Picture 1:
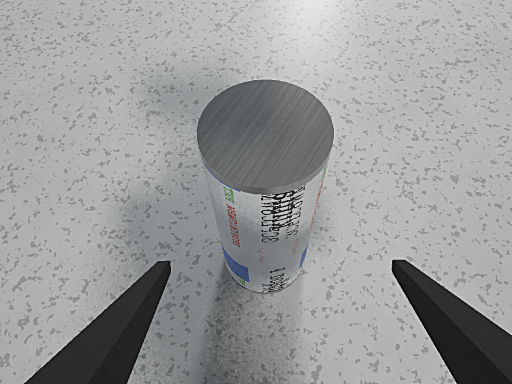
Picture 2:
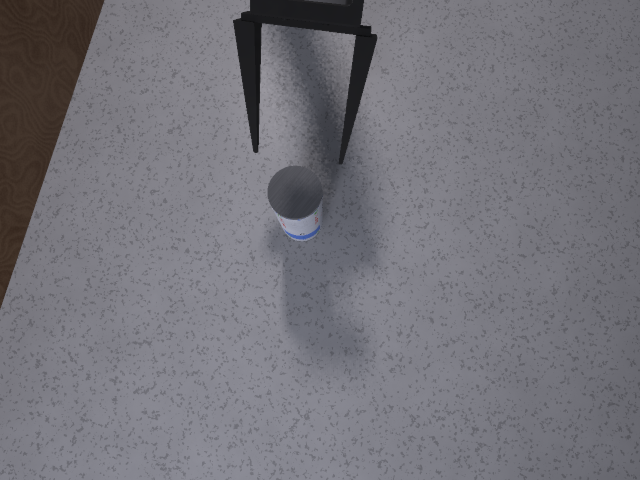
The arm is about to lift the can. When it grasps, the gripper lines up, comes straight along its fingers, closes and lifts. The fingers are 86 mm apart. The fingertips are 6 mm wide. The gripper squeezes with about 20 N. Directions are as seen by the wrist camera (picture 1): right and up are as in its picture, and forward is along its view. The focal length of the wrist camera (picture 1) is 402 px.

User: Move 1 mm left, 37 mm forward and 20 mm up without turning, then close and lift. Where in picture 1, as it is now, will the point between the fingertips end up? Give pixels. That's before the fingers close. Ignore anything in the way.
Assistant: (273, 210)

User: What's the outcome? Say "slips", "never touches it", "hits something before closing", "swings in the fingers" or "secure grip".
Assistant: secure grip

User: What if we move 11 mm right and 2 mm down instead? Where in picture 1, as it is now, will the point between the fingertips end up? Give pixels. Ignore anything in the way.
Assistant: (309, 270)

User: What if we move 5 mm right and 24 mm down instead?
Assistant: (294, 326)

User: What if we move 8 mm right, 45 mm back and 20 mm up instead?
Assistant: (318, 224)

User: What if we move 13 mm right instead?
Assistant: (315, 265)
